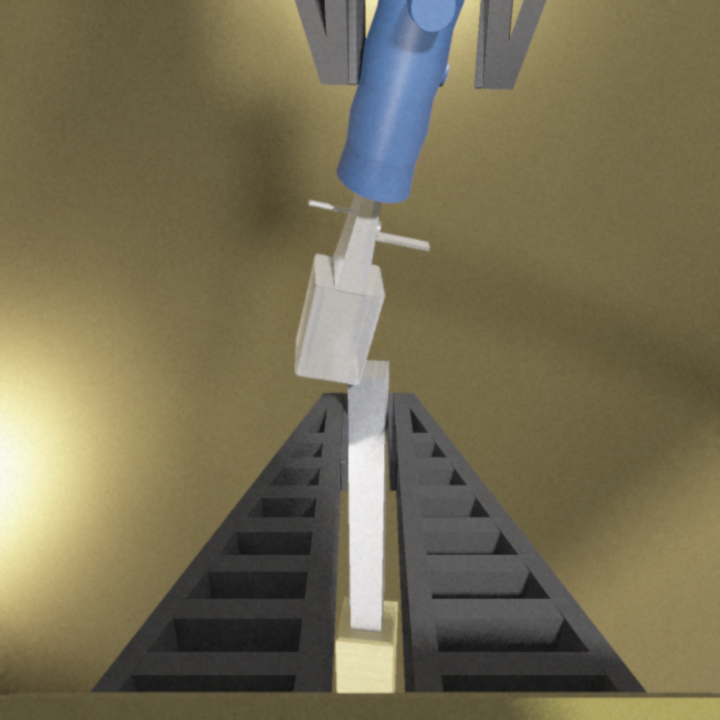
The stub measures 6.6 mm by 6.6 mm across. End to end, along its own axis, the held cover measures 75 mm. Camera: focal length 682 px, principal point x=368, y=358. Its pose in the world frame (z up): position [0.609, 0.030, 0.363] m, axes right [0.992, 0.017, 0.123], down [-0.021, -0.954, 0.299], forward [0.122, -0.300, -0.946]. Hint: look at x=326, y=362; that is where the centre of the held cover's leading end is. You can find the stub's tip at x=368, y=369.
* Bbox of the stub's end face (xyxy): [347, 359, 388, 379]
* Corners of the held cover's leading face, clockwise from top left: x=295, y=340, x=355, y=350, x=359, y=386, x=294, y=376
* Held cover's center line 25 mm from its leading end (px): x=359, y=233
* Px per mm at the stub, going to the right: 5.6
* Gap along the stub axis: 1.9 mm
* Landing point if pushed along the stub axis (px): x=326, y=372
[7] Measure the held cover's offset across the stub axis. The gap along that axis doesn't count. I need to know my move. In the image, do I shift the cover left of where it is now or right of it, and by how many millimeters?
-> Right of it, 7.5 mm
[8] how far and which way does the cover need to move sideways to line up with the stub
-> 7.5 mm right
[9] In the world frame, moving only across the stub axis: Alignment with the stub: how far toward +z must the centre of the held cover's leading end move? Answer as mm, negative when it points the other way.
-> -0.3
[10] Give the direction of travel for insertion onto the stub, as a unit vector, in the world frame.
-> [0.04, -0.98, -0.18]
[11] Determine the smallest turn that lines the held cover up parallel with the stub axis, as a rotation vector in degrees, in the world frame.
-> [-7, -3, 13]
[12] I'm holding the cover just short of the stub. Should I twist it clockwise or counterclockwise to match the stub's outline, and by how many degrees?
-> Clockwise, 11 degrees.
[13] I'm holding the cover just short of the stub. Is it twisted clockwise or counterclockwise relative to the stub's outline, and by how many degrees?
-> Counterclockwise, 11 degrees.
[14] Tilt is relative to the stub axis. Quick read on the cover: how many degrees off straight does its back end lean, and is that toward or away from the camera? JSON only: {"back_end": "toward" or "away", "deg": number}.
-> {"back_end": "toward", "deg": 6}
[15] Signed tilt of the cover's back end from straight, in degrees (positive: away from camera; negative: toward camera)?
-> -6°
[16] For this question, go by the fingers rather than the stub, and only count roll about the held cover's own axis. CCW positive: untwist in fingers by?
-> -16°
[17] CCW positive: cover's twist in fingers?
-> +16°
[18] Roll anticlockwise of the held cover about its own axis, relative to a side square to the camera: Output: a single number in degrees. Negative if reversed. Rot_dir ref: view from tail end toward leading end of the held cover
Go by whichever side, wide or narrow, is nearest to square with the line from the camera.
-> 9
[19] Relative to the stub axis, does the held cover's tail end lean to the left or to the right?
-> Right
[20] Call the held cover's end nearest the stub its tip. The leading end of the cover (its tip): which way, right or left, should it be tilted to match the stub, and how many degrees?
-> Right, 14°
